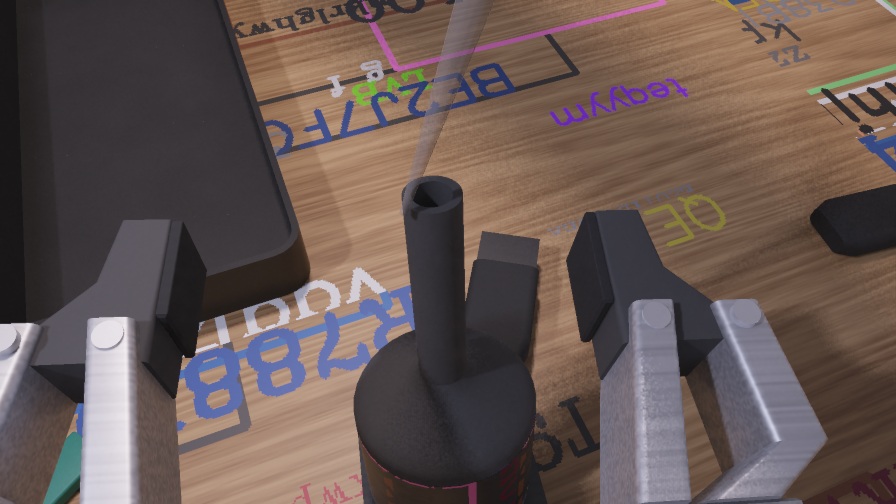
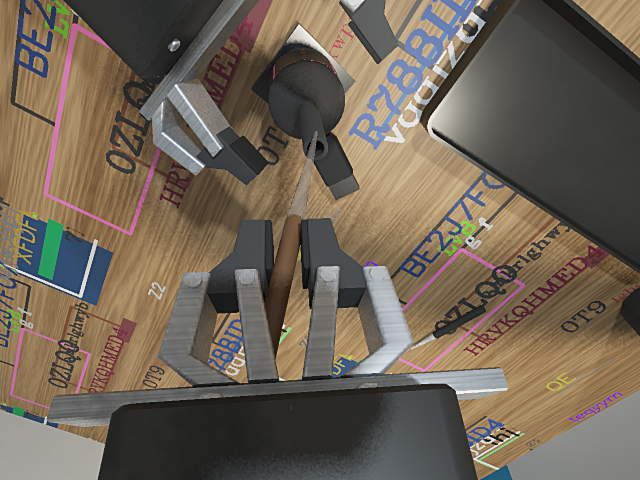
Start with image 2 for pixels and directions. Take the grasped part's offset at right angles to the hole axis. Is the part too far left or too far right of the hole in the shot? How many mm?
Right, 1.7 mm
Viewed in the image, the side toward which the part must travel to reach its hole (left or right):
Left
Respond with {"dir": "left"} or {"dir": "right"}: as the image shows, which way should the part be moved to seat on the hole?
{"dir": "left"}
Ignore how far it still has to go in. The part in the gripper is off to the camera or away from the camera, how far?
To the camera, 7.9 mm.
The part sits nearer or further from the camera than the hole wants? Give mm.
Nearer, 7.9 mm.
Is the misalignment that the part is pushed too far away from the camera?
No
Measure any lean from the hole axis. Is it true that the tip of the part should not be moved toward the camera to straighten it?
Yes
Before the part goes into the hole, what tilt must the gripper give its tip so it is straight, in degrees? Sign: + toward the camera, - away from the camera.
-12°
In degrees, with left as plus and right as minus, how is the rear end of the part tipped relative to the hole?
+15°
